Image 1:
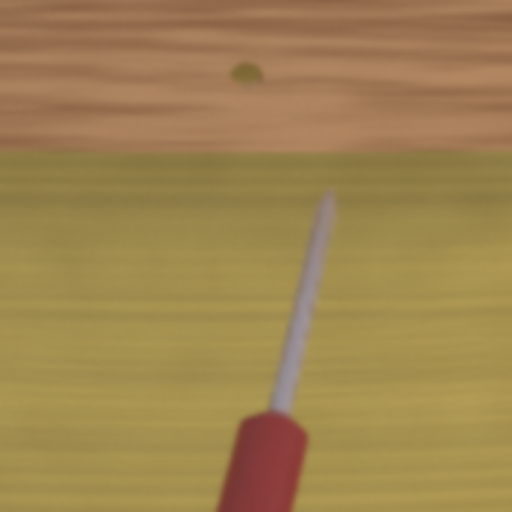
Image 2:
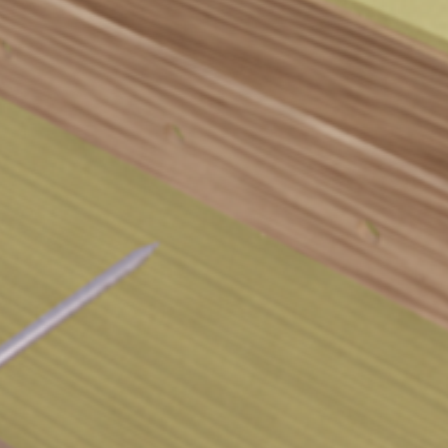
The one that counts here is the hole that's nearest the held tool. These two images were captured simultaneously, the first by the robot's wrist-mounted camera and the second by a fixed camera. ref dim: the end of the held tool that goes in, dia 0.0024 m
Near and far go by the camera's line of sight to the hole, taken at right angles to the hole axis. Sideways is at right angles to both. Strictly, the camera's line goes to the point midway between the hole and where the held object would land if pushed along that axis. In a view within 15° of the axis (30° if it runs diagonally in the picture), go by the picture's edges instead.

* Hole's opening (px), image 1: [246, 77]
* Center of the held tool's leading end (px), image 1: [331, 187]
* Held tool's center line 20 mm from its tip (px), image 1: [298, 329]
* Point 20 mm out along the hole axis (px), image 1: [255, 177]
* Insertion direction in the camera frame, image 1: [0.01, -0.47, 0.88]
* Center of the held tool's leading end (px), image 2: [159, 242]
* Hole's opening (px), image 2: [173, 134]
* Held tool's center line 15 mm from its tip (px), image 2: [72, 304]
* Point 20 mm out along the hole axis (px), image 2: [77, 209]
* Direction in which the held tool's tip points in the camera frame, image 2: [0.79, -0.54, 0.29]
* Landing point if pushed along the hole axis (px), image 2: [224, 190]
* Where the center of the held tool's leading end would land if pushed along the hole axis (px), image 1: [320, 119]
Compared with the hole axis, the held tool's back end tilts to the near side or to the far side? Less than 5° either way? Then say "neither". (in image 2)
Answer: Far side
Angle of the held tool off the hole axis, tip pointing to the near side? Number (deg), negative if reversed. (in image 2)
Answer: +18.3
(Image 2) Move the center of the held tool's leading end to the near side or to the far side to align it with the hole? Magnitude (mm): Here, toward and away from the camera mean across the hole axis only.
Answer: 2 mm to the far side
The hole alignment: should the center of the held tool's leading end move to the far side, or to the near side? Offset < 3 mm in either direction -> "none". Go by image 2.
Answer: none
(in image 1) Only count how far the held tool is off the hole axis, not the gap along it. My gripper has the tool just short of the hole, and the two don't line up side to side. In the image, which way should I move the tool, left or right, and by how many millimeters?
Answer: Left, 8 mm
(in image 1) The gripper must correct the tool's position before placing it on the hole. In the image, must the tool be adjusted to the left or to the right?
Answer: To the left
